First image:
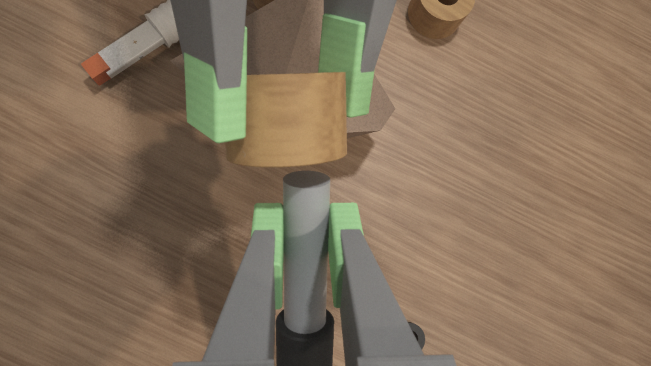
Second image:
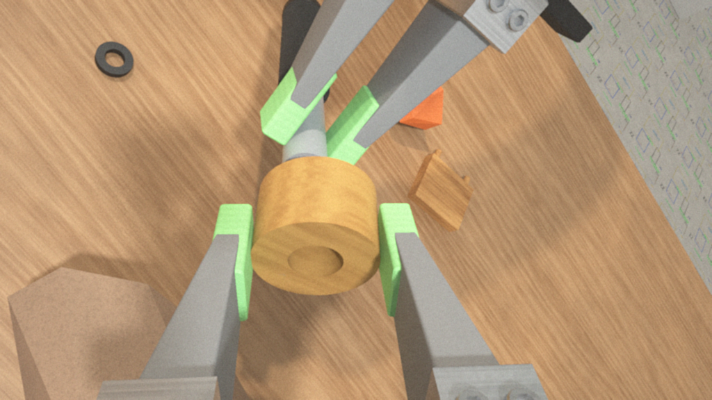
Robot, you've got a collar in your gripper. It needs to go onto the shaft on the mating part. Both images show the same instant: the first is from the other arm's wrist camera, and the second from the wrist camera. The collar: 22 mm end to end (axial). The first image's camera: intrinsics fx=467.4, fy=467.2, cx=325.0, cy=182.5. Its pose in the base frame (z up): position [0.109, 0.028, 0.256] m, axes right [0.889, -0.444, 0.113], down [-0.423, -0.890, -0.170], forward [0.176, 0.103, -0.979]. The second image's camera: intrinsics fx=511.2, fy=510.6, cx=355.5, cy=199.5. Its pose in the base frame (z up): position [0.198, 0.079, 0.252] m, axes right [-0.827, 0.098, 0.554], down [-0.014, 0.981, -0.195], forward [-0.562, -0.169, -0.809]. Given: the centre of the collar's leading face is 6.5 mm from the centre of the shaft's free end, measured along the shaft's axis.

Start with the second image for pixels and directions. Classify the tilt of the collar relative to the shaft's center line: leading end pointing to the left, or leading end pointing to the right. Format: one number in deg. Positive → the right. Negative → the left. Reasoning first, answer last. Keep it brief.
Leading end at (318, 197)
20 mm back along its center line: (315, 255)
If it were straight, that would be at (320, 248)
The difference has a component of 4.8 px to the left
At about 3.93 px/mm, that's 4.8 / 3.93 = 1.2 mm
Its tail end leans asin(1.2 / 20) = 3° that way, so its leading end points to the right
Answer: +3
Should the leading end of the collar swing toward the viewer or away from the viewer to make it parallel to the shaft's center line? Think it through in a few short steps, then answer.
If it were straight, the collar would be seen about 40° from end-on
It's seen about 49° from end-on
Its tail end leans 49 - 40 = 9° away from the viewer, so its leading end points toward the viewer
Answer: Away
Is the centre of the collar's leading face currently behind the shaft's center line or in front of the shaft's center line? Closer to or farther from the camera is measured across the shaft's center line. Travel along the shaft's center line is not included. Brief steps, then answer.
The second image: leading end at (318, 197), shaft at (305, 171)
The first image: leading end at (287, 155), shaft at (306, 179)
Let g be the gap along the axis, d the offset away from the second image's camera, and s the offset to the right in the second image
s ≈ 3.5 mm
In the second image it looks 7.3 mm out along the axis: 0.61 g + 0.8 d - 0.02 s = 7.3
In the first image it looks 6.4 mm out along the axis: 0.93 g + 0.29 d - 0.24 s = 6.4
Solving: g = 6.4 mm, d = 4.3 mm
Answer: Behind
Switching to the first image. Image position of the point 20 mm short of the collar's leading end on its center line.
(283, 81)
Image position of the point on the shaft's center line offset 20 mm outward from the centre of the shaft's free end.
(307, 108)
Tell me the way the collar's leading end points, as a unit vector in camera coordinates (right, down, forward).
[0.03, 0.97, 0.23]
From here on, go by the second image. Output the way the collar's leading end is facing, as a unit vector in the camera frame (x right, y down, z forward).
[-0.02, -0.76, 0.65]
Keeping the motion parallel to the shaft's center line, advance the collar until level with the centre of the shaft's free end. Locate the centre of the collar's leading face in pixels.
(317, 182)
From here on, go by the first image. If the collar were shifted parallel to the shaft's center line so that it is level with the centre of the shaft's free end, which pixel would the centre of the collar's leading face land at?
(287, 177)
